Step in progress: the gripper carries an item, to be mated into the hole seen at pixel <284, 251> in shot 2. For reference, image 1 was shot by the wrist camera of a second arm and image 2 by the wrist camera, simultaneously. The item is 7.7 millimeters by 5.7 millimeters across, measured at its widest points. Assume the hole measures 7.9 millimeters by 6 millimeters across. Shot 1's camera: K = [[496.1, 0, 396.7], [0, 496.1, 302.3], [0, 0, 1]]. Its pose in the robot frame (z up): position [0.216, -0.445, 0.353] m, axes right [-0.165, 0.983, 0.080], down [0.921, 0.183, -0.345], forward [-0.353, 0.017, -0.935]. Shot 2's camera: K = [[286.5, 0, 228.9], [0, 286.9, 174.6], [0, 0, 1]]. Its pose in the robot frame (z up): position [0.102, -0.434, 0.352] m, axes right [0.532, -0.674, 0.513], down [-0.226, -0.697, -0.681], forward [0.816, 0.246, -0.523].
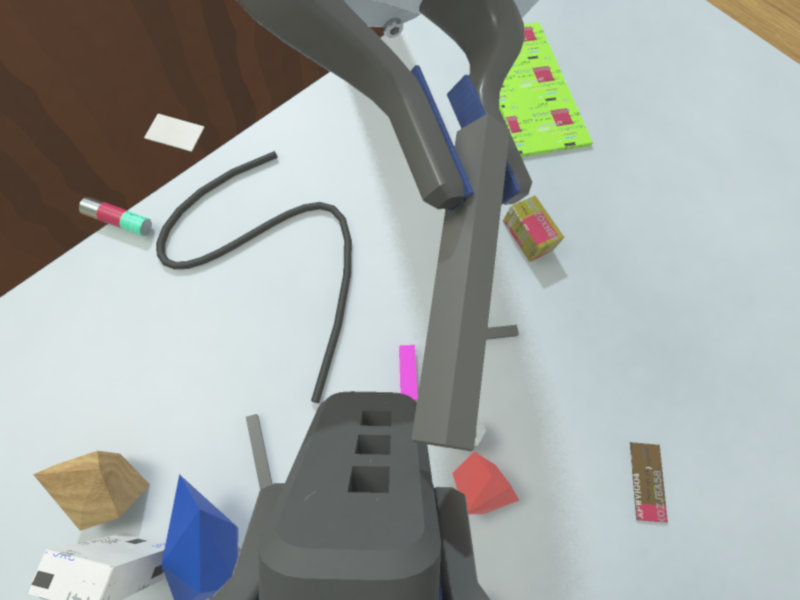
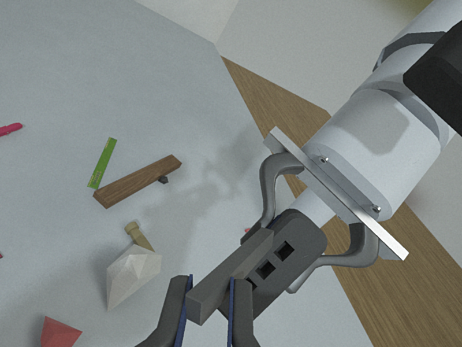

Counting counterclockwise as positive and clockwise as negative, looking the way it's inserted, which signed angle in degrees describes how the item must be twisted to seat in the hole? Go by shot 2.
-35°
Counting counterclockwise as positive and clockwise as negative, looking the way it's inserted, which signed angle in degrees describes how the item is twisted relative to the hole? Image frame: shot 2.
35°
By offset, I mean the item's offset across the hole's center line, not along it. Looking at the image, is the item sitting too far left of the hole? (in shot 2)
Yes
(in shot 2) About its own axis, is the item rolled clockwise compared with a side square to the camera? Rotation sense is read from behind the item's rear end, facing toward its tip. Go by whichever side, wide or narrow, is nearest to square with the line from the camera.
no
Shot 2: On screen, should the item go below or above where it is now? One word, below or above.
below
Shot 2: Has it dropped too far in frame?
No
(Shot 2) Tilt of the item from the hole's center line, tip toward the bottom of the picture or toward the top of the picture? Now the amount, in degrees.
11° up
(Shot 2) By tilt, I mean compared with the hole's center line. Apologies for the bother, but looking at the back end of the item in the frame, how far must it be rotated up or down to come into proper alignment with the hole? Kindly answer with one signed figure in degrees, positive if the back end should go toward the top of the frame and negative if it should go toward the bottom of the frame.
+11°
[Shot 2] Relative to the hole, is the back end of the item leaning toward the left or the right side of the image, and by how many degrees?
Toward the left side, 23 degrees
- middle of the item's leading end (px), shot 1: (441, 446)
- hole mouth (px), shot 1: (369, 478)
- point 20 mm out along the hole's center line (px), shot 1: (371, 350)
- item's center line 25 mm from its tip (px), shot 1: (462, 289)
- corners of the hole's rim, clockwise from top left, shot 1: (352, 465), (389, 466), (388, 493), (347, 492)
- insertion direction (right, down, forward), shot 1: [-0.02, 0.99, 0.15]
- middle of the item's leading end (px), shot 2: (267, 236)
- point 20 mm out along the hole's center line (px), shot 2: (288, 263)
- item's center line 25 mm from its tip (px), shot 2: (242, 261)
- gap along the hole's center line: 5.3 mm
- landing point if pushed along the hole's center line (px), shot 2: (266, 234)
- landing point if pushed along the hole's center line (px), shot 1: (440, 479)
